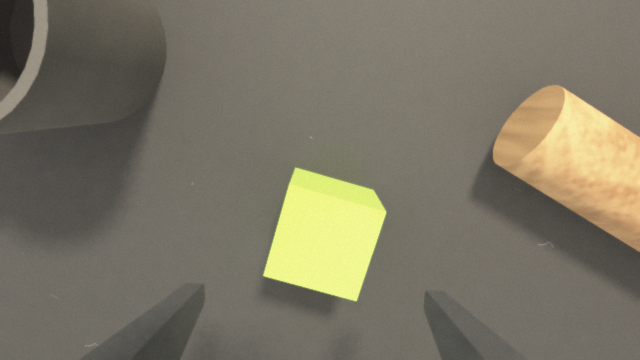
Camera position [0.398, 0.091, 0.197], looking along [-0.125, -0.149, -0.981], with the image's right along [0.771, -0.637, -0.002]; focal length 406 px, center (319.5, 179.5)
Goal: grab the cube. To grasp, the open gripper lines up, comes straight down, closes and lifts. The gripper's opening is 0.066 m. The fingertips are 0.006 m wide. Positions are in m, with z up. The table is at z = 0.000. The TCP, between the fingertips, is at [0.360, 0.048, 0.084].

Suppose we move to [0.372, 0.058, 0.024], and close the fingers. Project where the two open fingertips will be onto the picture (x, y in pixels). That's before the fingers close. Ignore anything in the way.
[247, 197] and [397, 202]

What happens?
It's held firmly, and lifts cleanly.
